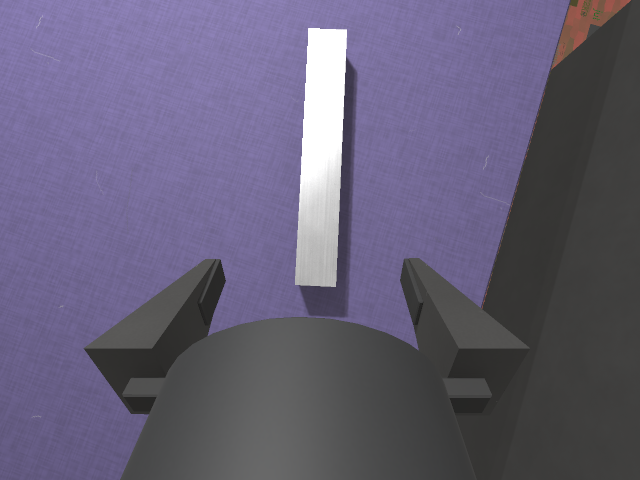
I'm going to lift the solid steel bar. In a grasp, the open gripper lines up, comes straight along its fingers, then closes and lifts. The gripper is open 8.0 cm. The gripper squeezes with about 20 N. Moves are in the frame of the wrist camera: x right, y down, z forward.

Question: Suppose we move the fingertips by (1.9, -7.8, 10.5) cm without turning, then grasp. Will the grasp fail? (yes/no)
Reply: no

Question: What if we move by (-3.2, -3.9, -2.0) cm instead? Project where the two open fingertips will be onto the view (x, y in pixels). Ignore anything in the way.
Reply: (123, 174) and (330, 172)

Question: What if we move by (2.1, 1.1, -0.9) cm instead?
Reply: (268, 297) and (458, 297)
